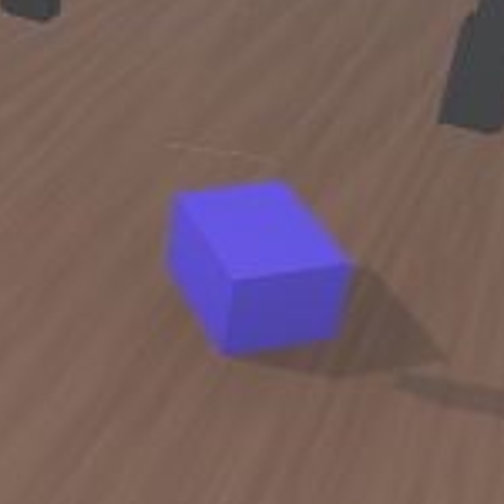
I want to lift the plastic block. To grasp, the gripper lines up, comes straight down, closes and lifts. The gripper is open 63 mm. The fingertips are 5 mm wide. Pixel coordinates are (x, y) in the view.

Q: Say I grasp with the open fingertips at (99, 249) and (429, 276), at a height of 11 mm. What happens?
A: It's held firmly, and lifts cleanly.
